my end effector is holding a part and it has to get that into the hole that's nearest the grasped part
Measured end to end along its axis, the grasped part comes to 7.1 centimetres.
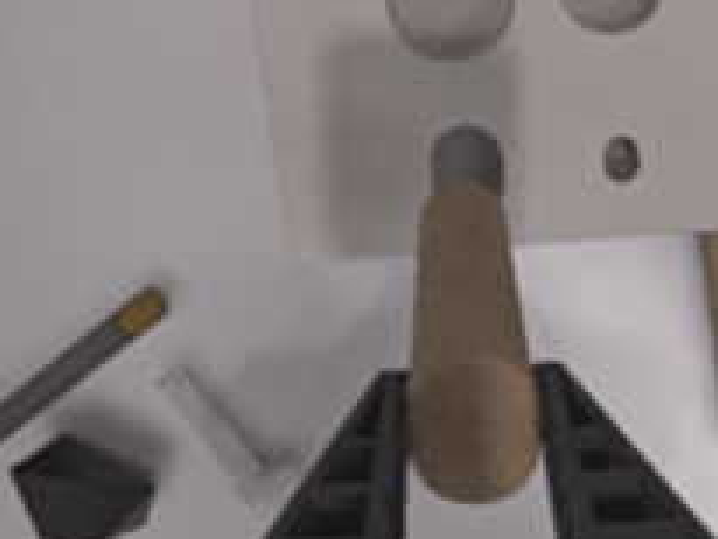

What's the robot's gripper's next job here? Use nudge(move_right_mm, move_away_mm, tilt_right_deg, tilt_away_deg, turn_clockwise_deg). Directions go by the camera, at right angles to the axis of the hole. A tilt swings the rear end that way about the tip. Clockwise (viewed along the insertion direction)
nudge(0.0, 0.0, -2, 1, -3)
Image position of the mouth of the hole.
[467, 172]
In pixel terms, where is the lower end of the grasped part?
[463, 235]
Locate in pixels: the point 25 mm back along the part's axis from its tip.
[466, 288]
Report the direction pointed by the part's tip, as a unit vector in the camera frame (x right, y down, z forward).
[-0.05, -0.35, 0.94]
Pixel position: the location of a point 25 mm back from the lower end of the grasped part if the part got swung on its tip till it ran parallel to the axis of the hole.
[460, 290]
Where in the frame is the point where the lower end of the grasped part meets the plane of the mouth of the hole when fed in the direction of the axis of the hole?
[467, 172]
